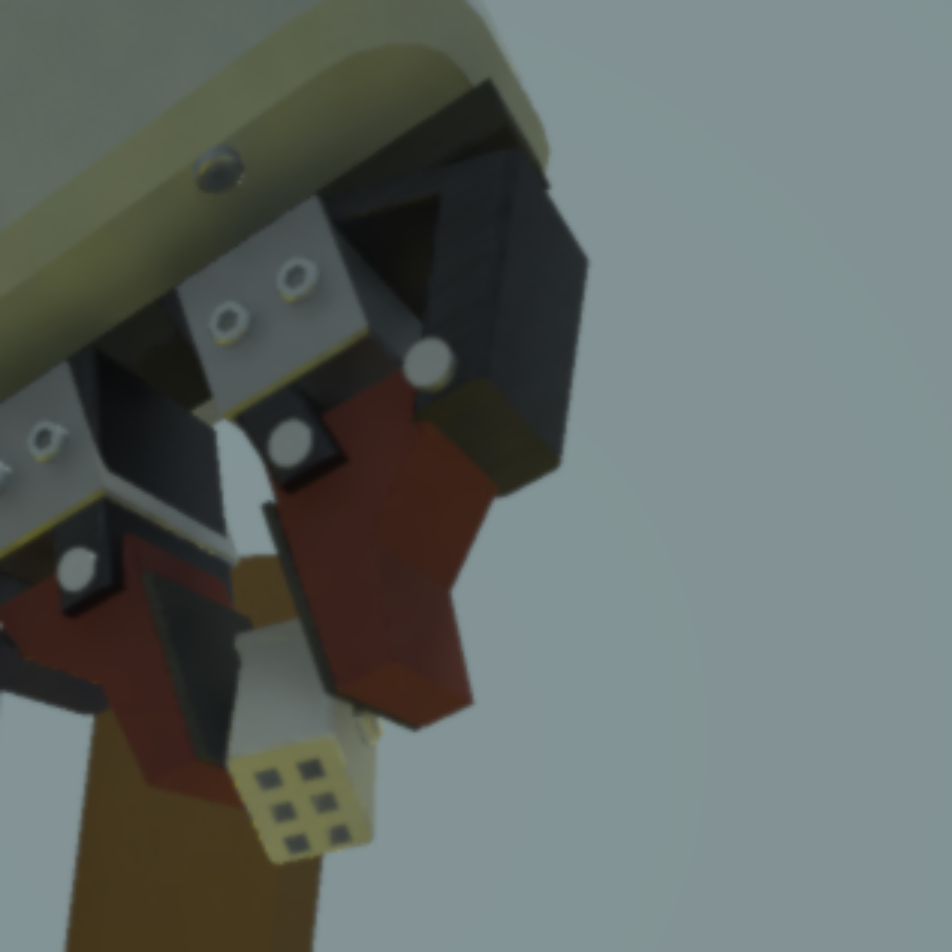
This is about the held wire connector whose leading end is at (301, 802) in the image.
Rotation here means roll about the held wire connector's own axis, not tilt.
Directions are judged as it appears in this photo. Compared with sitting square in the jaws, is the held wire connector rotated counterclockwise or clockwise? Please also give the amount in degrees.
15° clockwise

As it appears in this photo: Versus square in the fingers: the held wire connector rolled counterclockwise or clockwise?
clockwise
